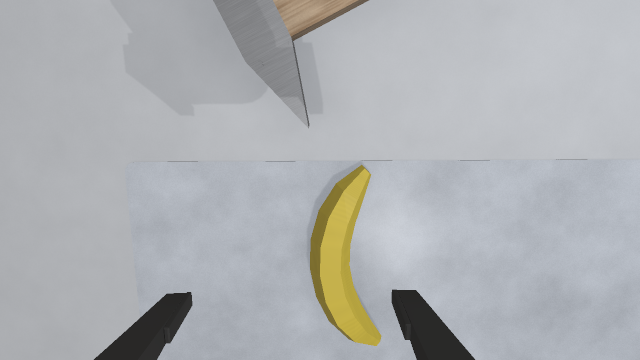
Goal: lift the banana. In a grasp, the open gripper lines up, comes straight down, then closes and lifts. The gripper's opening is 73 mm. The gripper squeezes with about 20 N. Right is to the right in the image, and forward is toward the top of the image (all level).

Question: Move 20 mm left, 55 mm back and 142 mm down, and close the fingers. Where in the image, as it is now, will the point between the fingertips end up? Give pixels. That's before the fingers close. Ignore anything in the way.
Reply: (277, 271)

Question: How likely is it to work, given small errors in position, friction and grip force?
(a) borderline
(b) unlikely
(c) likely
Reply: b

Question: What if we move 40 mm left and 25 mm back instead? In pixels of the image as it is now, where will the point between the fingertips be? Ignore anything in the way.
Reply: (186, 357)

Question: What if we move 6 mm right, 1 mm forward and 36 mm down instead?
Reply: (309, 256)

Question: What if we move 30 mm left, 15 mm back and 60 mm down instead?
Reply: (241, 268)
